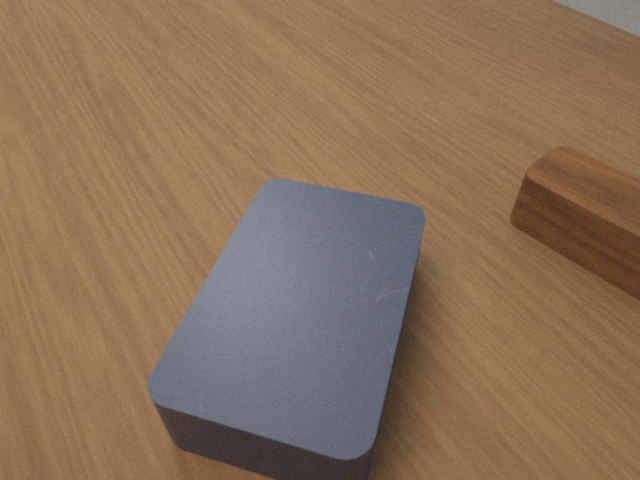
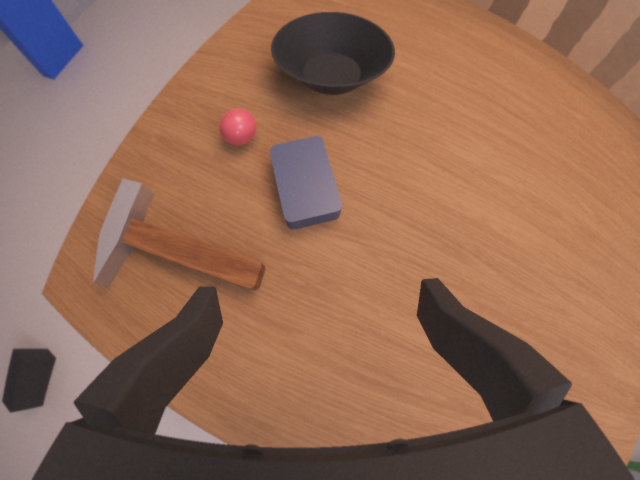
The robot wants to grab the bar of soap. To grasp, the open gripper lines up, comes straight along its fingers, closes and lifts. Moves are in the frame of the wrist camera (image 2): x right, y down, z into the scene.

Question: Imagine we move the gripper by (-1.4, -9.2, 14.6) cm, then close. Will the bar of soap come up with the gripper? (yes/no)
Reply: no
